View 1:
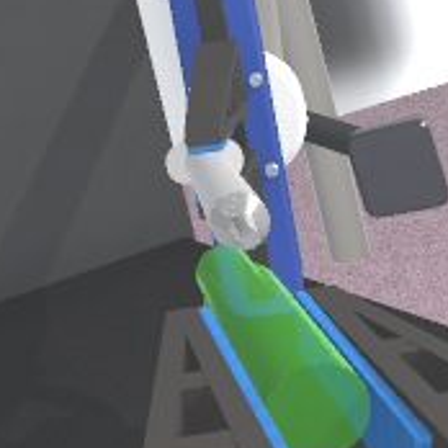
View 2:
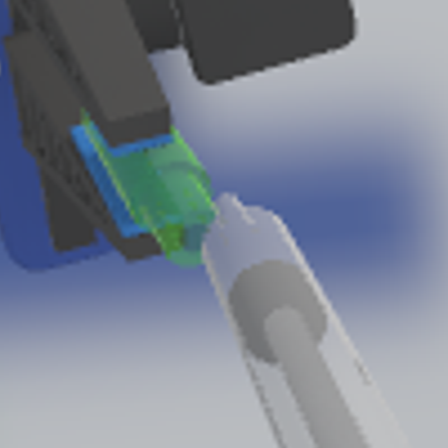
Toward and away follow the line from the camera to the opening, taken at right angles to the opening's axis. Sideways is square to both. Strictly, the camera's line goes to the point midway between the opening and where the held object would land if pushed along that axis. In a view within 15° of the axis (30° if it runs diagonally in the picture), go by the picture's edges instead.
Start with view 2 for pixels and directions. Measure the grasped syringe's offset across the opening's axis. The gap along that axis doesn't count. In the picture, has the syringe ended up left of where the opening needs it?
No
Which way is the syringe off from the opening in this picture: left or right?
right
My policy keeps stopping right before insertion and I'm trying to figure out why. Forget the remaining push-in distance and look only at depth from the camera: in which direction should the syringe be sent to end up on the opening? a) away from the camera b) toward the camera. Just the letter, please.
a
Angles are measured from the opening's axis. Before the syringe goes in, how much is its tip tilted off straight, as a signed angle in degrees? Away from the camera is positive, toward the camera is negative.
+11°
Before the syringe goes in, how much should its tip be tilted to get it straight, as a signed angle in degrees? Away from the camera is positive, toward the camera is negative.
-11°
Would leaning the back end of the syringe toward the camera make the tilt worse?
Yes
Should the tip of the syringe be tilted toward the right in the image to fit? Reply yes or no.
no
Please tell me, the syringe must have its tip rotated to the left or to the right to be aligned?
To the left.
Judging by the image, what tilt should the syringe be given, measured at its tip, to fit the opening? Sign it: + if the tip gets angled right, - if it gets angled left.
-4°
